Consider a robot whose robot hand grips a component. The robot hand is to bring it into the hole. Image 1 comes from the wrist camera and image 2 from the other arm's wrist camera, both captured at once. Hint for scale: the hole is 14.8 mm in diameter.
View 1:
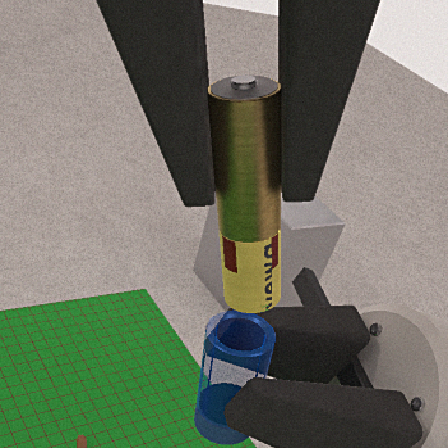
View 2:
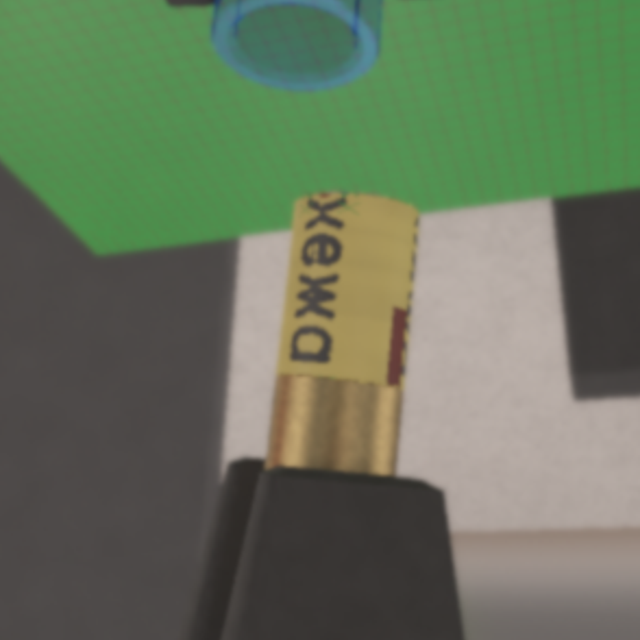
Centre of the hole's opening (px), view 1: [241, 331]
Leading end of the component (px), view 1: [252, 296]
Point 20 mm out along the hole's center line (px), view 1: [251, 273]
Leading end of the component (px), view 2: [357, 207]
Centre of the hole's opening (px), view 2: [294, 46]
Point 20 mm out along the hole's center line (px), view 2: [279, 196]
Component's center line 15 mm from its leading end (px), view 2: [344, 337]
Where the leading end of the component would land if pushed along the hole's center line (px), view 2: [367, 62]
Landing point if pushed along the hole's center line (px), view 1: [241, 353]
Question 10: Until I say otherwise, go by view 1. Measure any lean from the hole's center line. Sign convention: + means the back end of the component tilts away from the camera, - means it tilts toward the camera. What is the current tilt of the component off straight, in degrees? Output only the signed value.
-3
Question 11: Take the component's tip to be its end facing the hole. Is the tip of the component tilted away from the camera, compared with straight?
Yes
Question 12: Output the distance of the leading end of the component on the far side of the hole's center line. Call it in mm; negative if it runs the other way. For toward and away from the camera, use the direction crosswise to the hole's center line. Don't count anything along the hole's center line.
-9.1
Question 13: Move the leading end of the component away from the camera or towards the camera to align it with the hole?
Away
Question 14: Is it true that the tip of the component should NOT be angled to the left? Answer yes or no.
no
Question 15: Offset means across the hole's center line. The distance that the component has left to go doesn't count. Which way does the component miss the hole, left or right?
right
